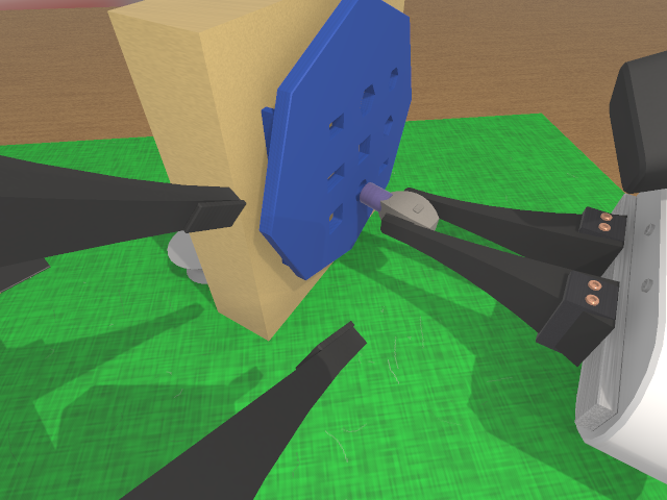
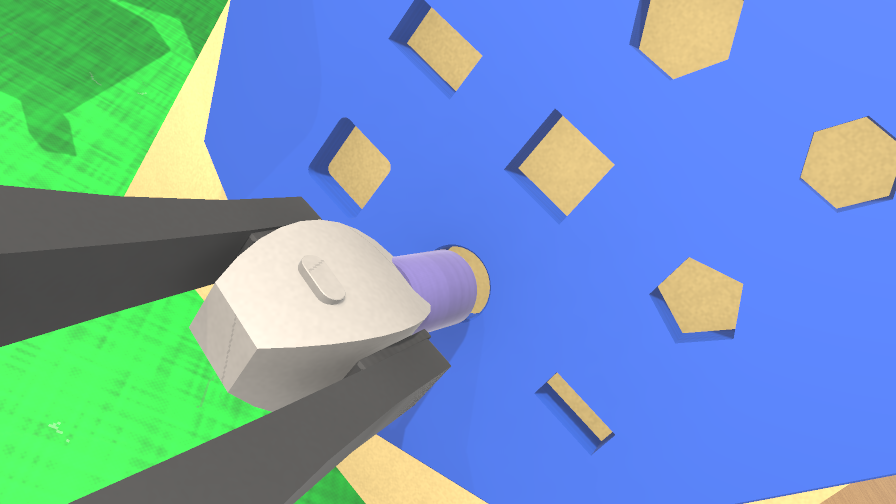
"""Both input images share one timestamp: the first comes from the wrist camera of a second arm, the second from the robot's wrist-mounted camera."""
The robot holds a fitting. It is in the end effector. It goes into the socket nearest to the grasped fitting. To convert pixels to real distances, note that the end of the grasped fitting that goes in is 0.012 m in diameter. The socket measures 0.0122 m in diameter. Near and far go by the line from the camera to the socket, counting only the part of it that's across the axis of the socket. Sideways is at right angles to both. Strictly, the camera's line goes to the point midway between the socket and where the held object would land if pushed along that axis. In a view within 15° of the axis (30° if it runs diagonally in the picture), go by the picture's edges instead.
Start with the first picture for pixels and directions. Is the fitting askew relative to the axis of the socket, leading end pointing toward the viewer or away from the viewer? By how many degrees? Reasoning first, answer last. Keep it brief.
If it were straight, the fitting would be seen about 70° from end-on
It's seen about 67° from end-on
Its rear end leans 70 - 67 = 3° toward the viewer, so its leading end points away from the viewer
=> 3° away
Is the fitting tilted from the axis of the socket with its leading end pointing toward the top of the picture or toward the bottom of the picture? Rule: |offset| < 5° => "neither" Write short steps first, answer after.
Leading end at (365, 192)
30 mm back along its center line: (412, 218)
If it were straight, that would be at (417, 210)
The difference has a component of 8.3 px toward the bottom of the picture
At about 1.96 px/mm, that's 8.3 / 1.96 = 4.2 mm
Its rear end leans asin(4.2 / 30) = 8° that way, so its leading end points toward the top of the picture
=> up
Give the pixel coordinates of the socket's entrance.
(361, 190)
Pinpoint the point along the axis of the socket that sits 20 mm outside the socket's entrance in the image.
(395, 202)
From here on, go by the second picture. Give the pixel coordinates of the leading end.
(447, 286)
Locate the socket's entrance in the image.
(454, 284)
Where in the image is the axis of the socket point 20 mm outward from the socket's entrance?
(386, 311)
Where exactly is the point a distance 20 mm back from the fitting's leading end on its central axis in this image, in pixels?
(359, 306)
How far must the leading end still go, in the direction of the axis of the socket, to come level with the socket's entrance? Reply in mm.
2.4 mm
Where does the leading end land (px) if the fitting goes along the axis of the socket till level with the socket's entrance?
(454, 284)
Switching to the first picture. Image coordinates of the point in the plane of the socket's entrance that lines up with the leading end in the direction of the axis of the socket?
(361, 190)
